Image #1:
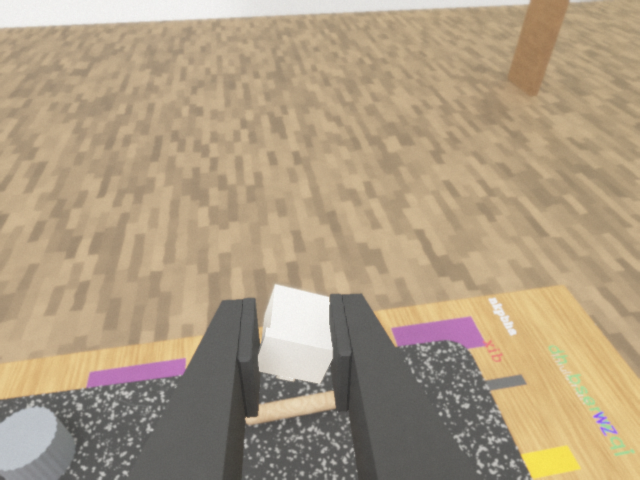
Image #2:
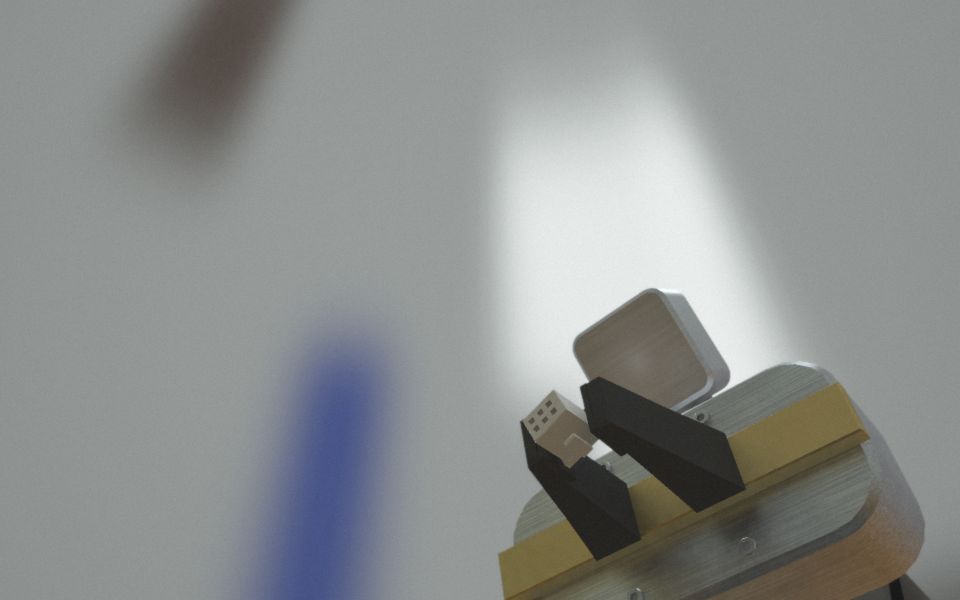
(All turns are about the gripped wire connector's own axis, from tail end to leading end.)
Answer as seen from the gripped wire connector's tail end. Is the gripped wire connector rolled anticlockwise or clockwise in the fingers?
Clockwise
